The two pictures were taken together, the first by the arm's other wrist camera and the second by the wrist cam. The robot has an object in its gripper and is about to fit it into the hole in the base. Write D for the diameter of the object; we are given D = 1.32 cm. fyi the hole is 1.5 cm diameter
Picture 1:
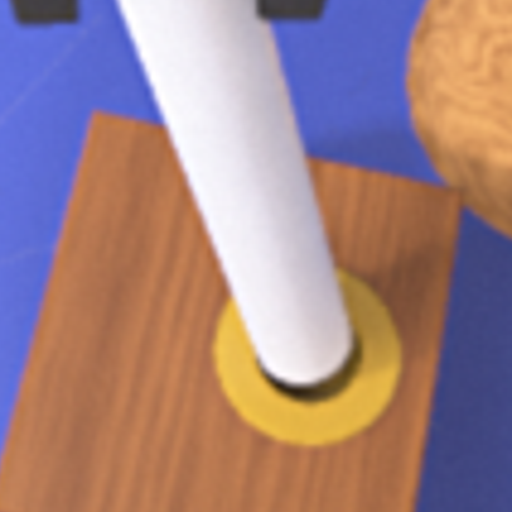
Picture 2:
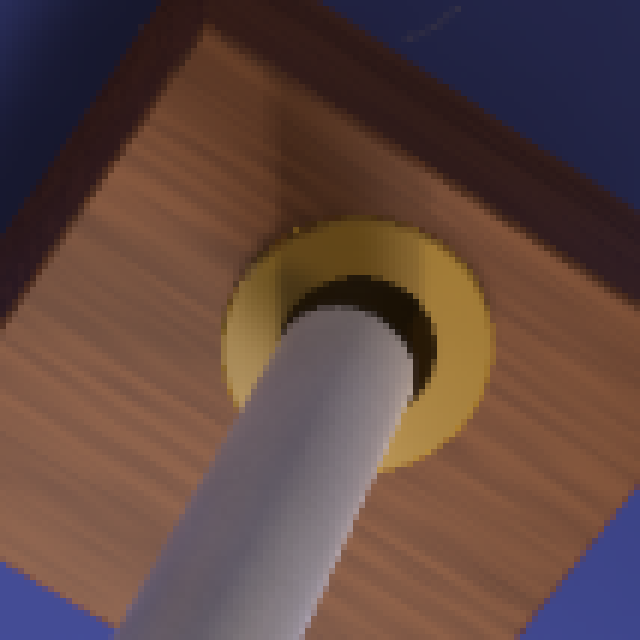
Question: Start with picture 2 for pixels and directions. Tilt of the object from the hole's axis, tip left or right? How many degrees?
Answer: 17° right
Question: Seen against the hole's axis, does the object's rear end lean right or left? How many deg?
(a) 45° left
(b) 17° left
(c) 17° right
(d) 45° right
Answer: b
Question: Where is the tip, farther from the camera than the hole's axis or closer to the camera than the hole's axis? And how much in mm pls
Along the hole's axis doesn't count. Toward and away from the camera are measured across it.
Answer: 0.4 mm farther
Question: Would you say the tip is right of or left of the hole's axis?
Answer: Left
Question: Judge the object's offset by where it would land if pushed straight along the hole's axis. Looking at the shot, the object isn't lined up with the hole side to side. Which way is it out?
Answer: Left
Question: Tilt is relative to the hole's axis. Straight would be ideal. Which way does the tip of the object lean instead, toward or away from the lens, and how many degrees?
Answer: Toward the lens, 5°
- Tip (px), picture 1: (302, 338)
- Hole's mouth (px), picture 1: (308, 350)
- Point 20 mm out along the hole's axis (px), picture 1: (324, 318)
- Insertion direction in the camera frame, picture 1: [0.03, 0.39, 0.92]
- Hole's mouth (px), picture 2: (357, 350)
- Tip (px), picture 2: (344, 369)
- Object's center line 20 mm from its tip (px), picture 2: (288, 480)
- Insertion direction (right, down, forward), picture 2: [0.00, -0.32, 0.95]
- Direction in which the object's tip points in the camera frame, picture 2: [0.28, -0.43, 0.86]
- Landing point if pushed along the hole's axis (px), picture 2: (343, 356)
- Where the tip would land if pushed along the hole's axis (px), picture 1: (300, 342)
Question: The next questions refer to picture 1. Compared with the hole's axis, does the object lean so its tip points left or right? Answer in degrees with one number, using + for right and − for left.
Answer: 12
